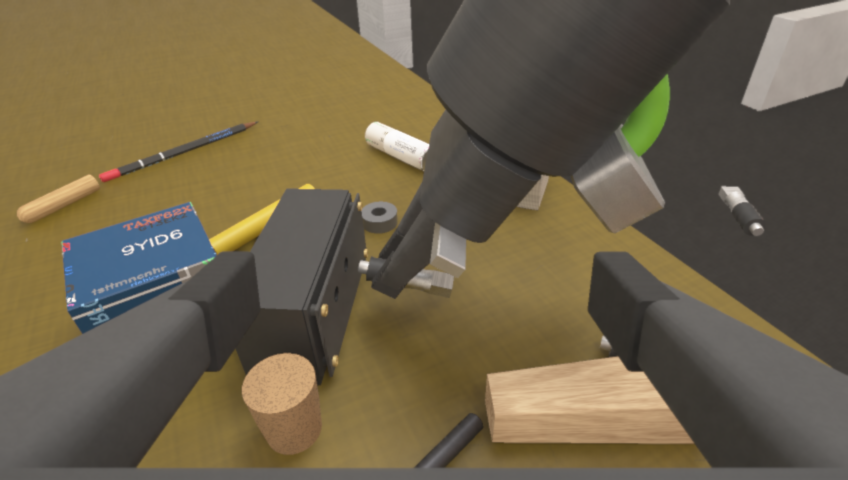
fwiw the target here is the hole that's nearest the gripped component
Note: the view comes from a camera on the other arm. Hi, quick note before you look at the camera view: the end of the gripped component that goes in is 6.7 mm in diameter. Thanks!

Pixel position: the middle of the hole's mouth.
(346, 264)
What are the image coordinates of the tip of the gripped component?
(359, 266)
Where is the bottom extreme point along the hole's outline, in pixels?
(345, 272)
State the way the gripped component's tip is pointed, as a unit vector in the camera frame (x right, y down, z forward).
[-0.98, -0.21, 0.02]
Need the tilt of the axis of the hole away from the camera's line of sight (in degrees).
76 degrees
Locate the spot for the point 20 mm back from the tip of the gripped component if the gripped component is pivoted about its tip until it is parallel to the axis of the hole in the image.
(397, 267)
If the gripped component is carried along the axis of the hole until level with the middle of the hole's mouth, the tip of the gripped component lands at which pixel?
(346, 266)
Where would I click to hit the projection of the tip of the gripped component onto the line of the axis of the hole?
(359, 265)
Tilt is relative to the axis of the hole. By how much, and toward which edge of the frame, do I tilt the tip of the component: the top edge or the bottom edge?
10° toward the bottom edge
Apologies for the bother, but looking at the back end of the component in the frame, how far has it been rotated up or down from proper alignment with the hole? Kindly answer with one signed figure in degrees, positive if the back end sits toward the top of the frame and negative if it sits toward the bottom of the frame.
-10°
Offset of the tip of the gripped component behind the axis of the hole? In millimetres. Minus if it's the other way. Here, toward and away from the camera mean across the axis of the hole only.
1.1
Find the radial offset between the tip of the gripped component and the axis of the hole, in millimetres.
1.3 mm
